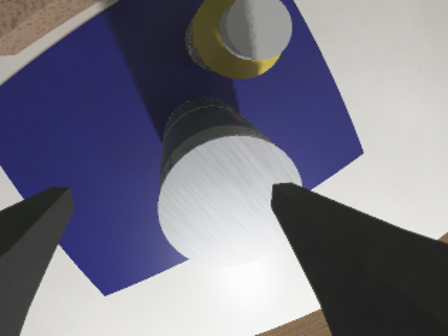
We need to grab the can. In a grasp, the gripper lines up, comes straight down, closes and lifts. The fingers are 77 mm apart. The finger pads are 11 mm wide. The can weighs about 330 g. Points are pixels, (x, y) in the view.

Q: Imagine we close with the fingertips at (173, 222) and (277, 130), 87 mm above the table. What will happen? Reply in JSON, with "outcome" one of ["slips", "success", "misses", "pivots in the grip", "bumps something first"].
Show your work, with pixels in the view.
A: Way in: clear.
The fingers overlap it by 35 mm from their tips.
Width at the pads: 65 mm
Once gripped, the pads press on it head-on.
Weight: about 330 g
Center of mass: (214, 163), 2 mm horizontally from the middle of where it's gripped
The pads can hold that.
Answer: {"outcome": "success"}
